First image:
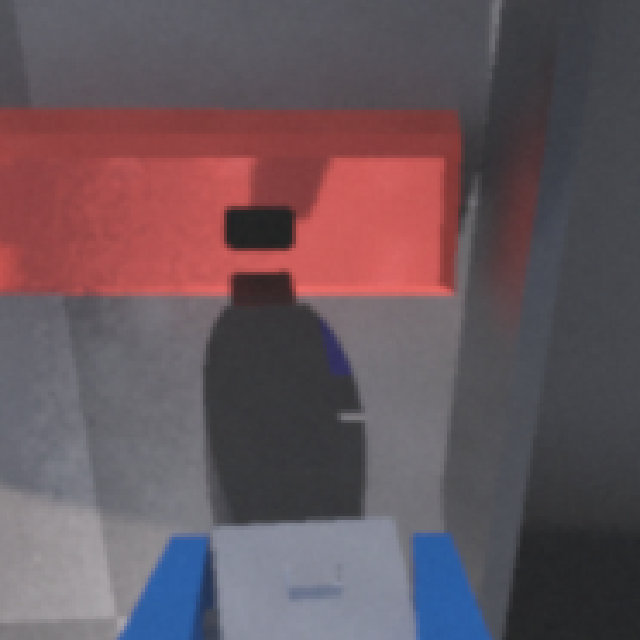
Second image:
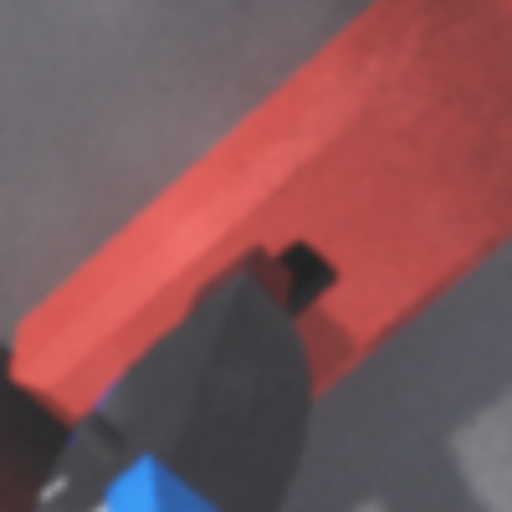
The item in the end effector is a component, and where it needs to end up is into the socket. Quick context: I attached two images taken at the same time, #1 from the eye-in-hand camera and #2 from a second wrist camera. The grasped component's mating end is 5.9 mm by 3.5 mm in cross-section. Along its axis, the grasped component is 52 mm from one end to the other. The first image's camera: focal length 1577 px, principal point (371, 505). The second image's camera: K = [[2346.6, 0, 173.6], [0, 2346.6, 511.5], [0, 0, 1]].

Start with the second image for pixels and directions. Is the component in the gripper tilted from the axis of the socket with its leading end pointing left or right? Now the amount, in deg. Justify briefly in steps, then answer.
Leading end at (243, 284)
20 mm back along its center line: (182, 443)
If it were straight, that would be at (250, 454)
The difference has a component of 67.0 px left
At about 17.95 px/mm, that's 67.0 / 17.95 = 3.7 mm
Its rear end leans asin(3.7 / 20) = 11° that way, so its leading end points right
Answer: right, 11°

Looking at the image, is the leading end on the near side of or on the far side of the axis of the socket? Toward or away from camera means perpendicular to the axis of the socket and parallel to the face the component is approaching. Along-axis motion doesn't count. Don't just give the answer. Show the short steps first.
The second image: leading end at (243, 284), socket at (285, 287)
The first image: leading end at (260, 287), socket at (259, 228)
Let g be the gap along the axis, d the offset away from the second image's camera, and s the offset to the right in the second image
s ≈ -2.6 mm
In the second image it looks -0.4 mm out along the axis: 0.48 g + 0.88 d + 0.02 s = -0.4
In the first image it looks 5.2 mm out along the axis: 0.38 g - 0.77 d - 0.51 s = 5.2
Solving: g = 4.5 mm, d = -2.8 mm
Answer: near side

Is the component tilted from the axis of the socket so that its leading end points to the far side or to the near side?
far side
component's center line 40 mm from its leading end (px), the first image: (304, 590)
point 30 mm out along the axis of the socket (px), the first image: (243, 380)
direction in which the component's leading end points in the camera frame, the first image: [-0.13, -0.65, 0.75]
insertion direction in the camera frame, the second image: [0.01, -0.56, 0.83]
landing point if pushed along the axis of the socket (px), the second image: (242, 251)
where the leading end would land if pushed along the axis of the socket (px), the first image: (262, 267)
